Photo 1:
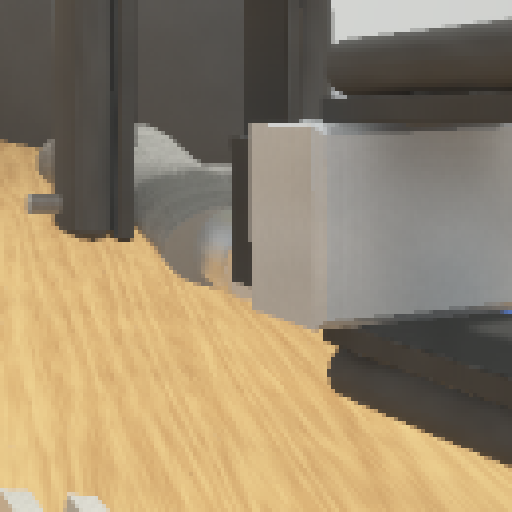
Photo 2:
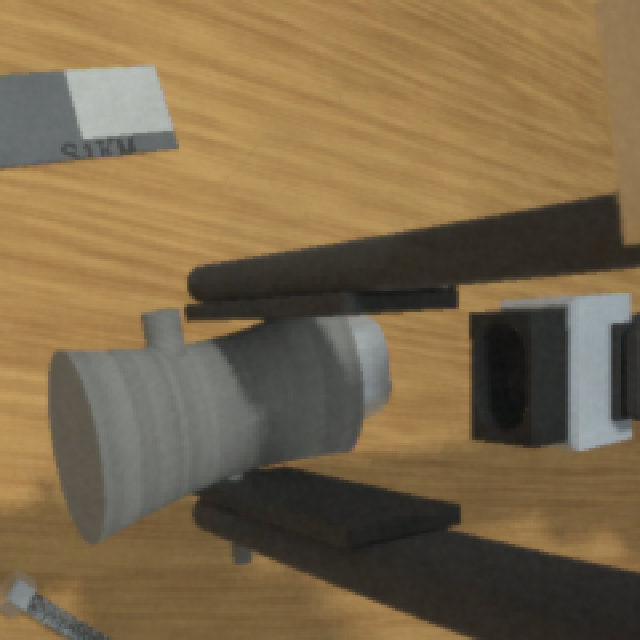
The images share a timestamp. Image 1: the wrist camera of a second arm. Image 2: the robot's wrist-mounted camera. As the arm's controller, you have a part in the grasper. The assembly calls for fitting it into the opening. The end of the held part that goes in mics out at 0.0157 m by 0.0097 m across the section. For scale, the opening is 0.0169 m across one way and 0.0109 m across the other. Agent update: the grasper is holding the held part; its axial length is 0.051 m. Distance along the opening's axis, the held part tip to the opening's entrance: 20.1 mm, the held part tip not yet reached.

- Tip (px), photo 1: (280, 262)
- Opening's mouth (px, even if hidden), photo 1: (322, 204)
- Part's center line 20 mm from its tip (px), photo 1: (203, 215)
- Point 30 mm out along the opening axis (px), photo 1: (220, 189)
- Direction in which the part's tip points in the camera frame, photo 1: [0.39, 0.12, -0.91]
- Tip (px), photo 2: (365, 363)
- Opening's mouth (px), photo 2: (499, 378)
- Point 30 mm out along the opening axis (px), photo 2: (343, 397)
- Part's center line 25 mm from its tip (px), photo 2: (241, 402)
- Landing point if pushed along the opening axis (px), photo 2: (464, 353)
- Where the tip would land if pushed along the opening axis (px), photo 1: (355, 281)
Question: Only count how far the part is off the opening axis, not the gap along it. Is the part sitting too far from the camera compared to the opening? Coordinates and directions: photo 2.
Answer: Yes
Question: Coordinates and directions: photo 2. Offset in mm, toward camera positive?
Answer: -7.9 mm
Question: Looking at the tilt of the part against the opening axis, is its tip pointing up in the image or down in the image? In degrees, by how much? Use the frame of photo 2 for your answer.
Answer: 9 degrees up
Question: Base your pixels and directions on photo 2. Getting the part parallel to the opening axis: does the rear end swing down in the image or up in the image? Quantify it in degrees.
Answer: 9 degrees up
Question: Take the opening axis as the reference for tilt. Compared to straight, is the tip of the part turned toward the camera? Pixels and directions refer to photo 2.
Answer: No
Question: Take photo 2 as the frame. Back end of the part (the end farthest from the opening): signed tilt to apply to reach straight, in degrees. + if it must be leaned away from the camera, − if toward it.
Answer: 11°
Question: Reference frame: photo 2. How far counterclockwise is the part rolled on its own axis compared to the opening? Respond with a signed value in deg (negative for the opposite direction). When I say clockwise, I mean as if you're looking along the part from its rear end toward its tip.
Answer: 1
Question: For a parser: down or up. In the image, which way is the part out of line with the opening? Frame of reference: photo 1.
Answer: down
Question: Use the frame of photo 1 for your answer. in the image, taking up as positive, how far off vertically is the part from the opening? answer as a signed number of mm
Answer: -7.2 mm
